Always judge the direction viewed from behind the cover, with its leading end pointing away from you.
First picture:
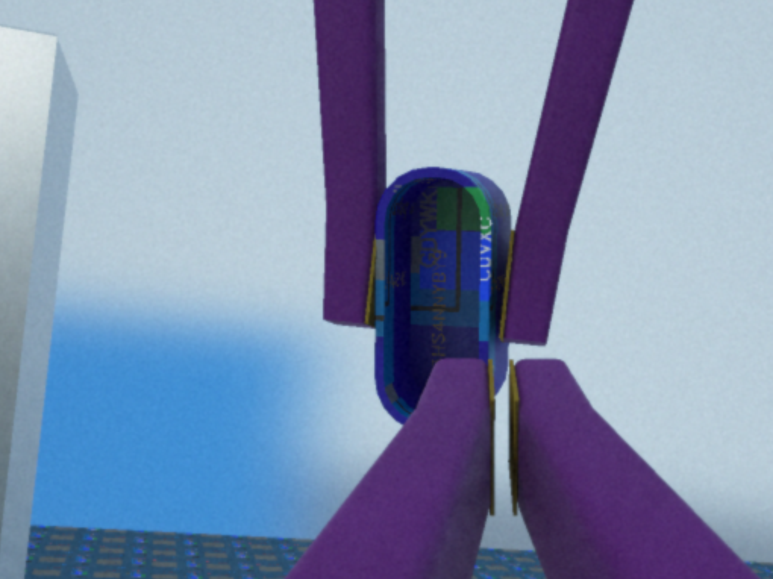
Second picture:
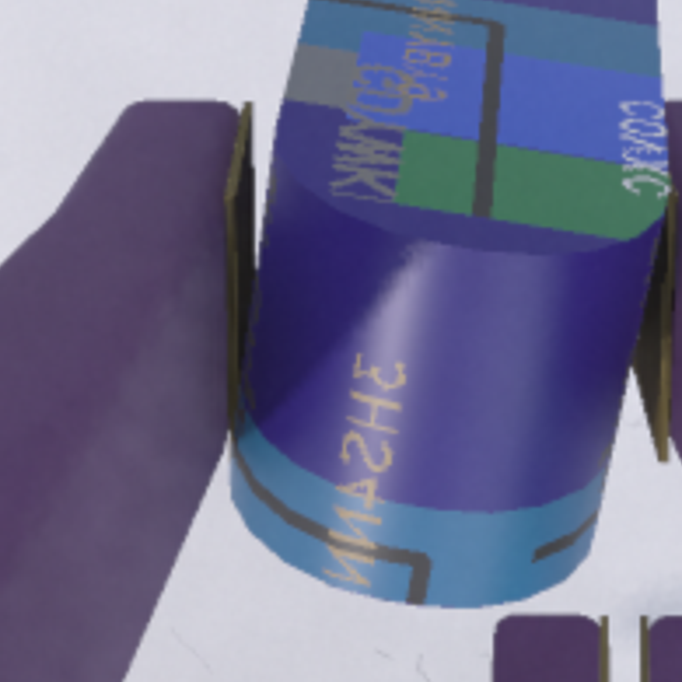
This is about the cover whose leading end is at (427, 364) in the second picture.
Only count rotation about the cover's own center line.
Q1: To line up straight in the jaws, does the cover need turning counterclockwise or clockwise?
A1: Counterclockwise
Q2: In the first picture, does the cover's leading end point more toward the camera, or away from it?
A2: Toward
